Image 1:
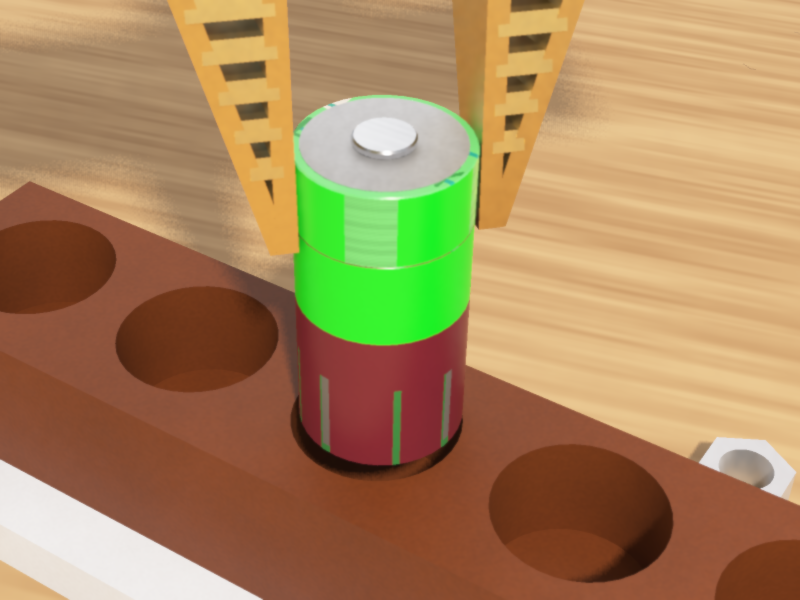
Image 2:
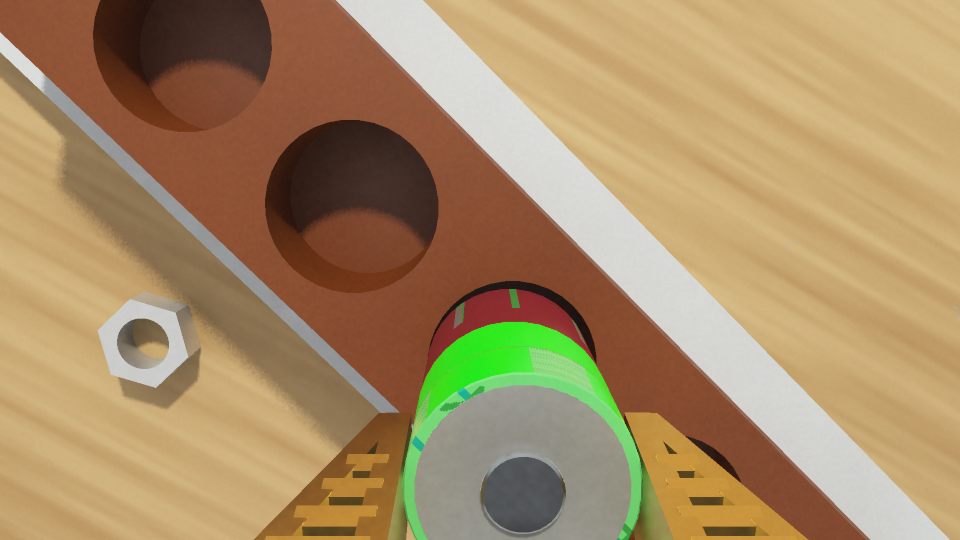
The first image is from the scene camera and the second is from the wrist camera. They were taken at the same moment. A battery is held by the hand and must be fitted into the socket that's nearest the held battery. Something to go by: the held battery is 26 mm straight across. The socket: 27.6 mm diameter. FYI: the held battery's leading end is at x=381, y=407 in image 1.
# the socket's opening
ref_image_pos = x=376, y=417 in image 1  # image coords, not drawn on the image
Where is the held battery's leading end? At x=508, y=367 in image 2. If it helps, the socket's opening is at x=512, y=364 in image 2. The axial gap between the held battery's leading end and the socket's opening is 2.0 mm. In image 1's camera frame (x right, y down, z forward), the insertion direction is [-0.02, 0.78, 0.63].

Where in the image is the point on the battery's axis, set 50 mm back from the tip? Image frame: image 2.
x=522, y=490
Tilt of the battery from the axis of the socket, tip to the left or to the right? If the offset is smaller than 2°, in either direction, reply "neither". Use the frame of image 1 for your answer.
neither
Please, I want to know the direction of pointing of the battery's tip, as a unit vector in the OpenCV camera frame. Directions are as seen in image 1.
[-0.02, 0.78, 0.63]
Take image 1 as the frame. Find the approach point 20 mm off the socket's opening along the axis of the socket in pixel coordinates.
x=377, y=322
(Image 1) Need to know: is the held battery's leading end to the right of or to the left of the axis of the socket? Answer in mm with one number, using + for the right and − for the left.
0.7
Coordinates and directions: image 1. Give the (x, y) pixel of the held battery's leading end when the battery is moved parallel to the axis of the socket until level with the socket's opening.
x=380, y=416
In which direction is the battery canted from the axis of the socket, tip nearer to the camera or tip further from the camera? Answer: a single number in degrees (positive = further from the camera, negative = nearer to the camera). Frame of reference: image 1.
0
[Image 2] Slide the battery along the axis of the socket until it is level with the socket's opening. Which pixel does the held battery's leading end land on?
x=507, y=364
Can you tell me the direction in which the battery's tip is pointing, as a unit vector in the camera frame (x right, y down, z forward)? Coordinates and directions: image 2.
[0.00, -0.16, 0.99]
